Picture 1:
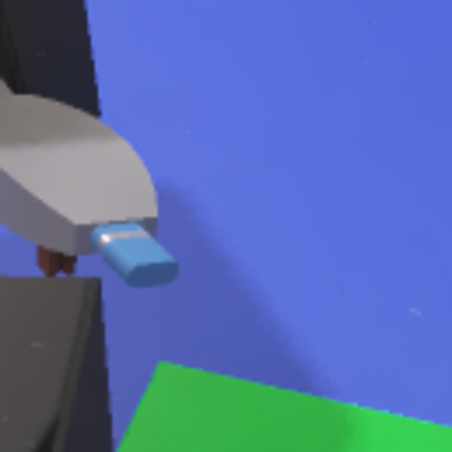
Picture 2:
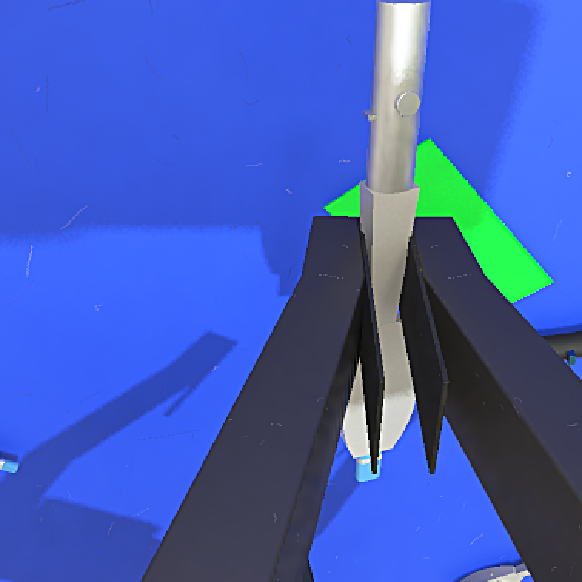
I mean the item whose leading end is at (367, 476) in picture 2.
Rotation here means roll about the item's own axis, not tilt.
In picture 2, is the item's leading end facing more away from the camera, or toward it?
Away
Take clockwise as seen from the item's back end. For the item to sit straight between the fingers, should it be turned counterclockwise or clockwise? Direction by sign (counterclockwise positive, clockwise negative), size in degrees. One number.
-20
